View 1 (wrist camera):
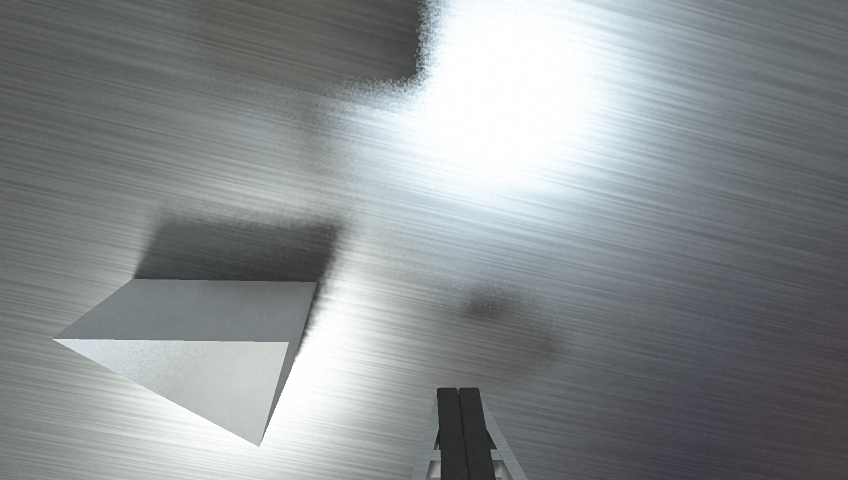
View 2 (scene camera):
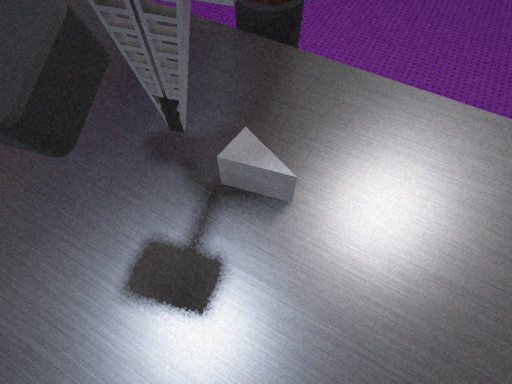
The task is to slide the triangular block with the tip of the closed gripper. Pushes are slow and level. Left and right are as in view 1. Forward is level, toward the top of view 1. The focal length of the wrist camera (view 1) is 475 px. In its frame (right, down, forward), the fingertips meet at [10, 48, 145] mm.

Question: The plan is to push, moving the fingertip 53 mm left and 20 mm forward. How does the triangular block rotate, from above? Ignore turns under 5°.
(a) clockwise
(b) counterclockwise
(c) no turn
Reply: b

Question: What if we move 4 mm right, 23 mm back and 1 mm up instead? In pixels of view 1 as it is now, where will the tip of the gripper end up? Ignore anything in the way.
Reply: [468, 457]

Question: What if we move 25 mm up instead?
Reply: [465, 461]
